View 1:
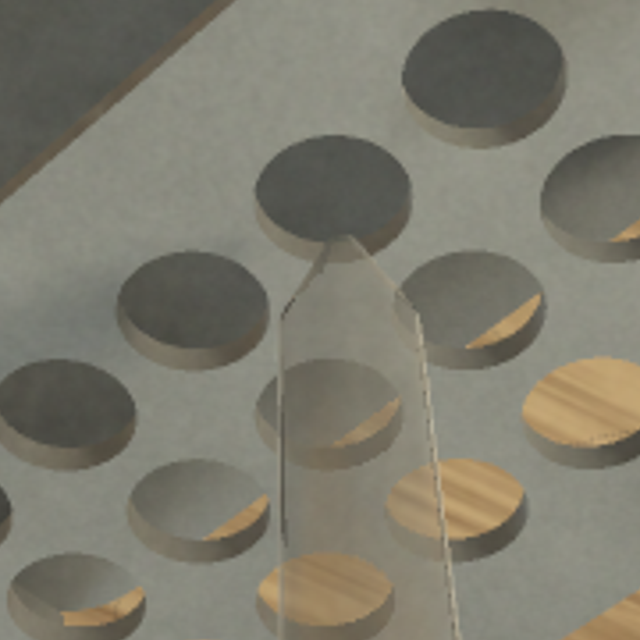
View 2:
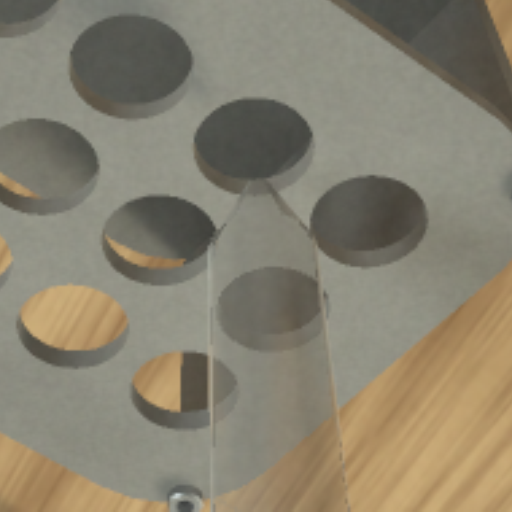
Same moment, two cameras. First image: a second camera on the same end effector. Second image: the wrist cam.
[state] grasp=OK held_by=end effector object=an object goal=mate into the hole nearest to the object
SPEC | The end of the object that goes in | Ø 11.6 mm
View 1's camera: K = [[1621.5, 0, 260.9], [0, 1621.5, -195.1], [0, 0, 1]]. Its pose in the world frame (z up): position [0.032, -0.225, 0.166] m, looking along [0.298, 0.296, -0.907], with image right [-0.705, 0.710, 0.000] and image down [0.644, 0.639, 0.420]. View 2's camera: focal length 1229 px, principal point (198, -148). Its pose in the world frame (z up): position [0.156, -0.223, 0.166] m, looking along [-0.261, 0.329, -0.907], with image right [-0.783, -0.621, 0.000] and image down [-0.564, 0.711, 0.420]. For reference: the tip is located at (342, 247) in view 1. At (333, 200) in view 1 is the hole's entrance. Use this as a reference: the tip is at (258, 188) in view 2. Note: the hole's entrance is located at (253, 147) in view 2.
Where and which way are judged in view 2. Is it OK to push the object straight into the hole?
Yes. It's lined up and straight, so slide it straight in.
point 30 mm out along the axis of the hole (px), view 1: (349, 467)
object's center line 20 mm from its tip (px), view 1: (355, 427)
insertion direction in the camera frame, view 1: [0.00, -0.42, 0.91]
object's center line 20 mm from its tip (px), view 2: (267, 324)
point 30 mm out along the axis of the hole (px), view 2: (266, 349)
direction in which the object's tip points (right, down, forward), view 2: [0.00, -0.42, 0.91]
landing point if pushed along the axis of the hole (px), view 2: (256, 151)
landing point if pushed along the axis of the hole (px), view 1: (339, 198)
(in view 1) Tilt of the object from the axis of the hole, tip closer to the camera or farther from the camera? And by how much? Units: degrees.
0.0°
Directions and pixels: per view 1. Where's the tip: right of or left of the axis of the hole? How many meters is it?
0.0006 m right
